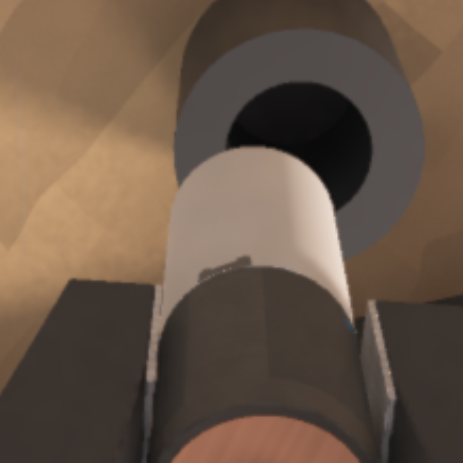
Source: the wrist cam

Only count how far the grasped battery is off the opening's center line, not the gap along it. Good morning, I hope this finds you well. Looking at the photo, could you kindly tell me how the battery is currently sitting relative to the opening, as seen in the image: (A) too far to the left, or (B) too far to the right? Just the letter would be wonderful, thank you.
A

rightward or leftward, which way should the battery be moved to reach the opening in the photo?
rightward

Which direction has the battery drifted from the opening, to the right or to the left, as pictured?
It has drifted to the left.

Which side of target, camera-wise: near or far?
Near.

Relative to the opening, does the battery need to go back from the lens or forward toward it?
Back from the lens, 3.3 mm.

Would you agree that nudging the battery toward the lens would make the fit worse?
Yes
